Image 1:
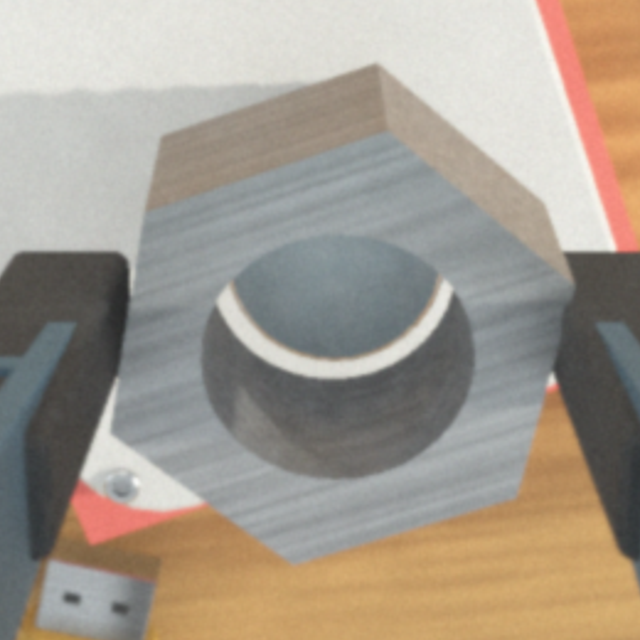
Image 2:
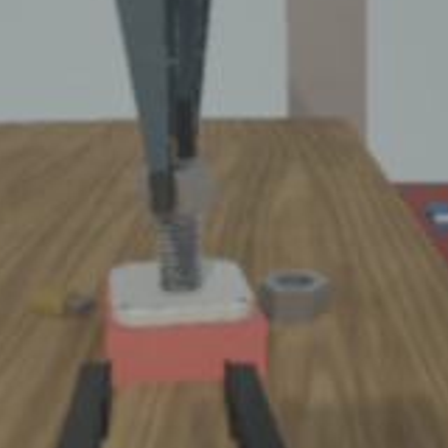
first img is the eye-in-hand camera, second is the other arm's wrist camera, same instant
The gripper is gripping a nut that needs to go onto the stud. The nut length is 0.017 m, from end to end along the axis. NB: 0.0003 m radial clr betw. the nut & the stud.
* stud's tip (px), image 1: [334, 258]
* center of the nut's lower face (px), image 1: [333, 269]
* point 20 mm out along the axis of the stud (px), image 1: [334, 331]
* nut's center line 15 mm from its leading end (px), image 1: [337, 349]
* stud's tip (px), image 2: [179, 213]
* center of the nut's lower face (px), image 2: [179, 205]
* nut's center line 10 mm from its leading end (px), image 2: [175, 183]
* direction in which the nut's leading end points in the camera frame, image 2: [0.17, 0.96, 0.20]
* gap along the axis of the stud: 3.6 mm
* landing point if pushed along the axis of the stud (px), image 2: [179, 213]
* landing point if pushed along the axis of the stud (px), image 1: [333, 258]
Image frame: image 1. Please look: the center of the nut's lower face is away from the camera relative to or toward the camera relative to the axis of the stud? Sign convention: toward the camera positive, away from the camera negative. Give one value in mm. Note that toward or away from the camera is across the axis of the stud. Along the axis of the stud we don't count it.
+0.1
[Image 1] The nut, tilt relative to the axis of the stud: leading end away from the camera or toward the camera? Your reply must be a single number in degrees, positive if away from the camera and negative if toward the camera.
-8
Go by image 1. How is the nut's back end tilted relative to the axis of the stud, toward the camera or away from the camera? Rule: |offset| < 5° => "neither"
away
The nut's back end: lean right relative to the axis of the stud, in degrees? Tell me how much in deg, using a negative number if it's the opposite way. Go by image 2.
-8
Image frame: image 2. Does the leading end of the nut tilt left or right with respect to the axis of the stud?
right
